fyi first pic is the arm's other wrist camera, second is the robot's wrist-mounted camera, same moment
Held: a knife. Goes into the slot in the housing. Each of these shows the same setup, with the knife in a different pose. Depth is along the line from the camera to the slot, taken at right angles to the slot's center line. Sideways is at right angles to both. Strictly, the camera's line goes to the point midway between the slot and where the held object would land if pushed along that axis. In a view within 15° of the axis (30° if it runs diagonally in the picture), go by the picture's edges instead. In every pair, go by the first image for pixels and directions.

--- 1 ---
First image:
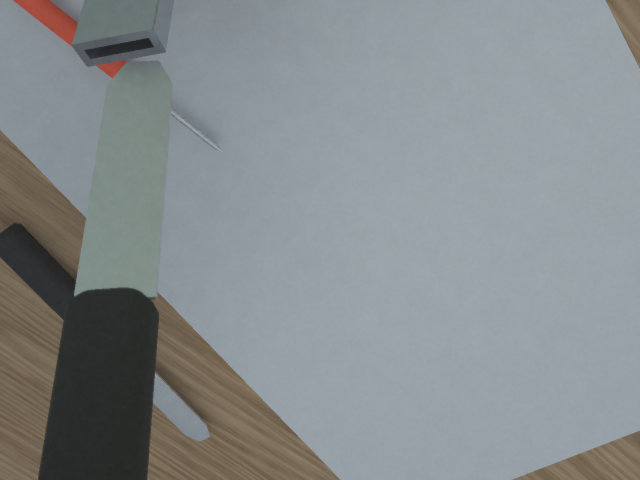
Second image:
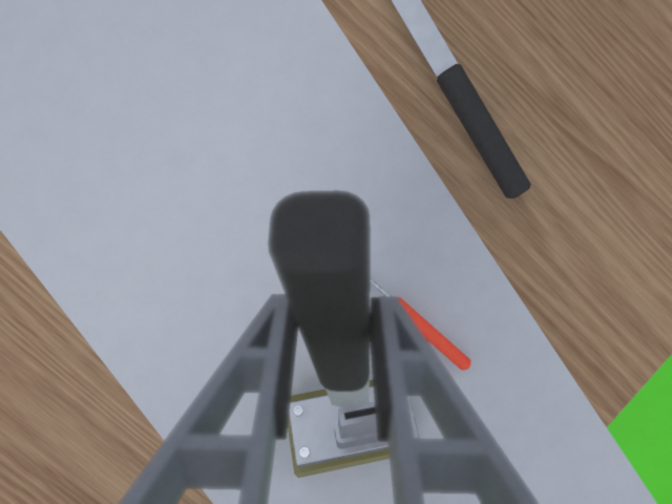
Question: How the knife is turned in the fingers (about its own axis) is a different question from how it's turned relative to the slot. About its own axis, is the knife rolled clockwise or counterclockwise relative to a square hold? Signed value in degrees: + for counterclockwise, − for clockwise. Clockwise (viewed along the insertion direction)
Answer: 0.0
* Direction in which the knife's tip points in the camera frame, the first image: [-0.08, -0.85, 0.52]

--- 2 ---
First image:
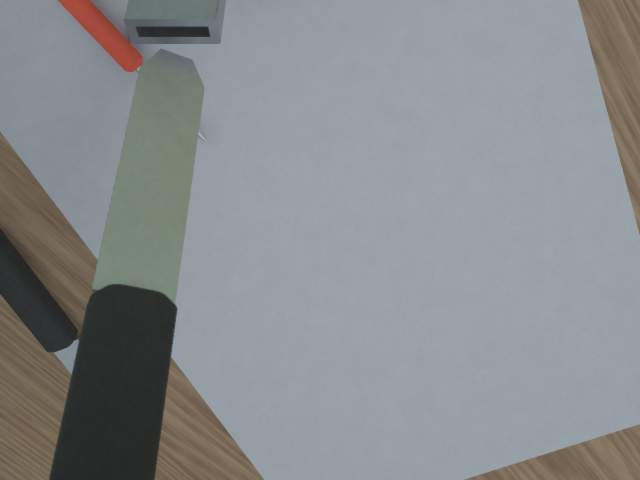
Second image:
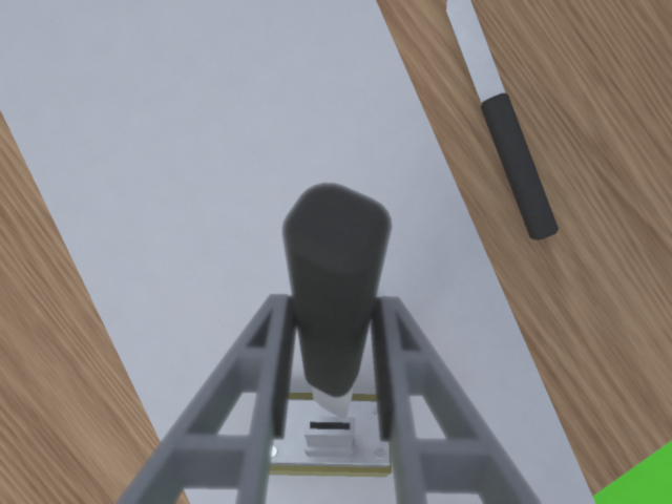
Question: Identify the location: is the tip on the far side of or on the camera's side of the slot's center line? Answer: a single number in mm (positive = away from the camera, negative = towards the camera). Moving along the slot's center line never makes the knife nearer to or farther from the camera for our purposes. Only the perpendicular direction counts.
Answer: 5.3
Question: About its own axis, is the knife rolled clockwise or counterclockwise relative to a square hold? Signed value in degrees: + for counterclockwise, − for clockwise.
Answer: -27.2
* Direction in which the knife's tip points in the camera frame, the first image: [0.00, -0.86, 0.51]
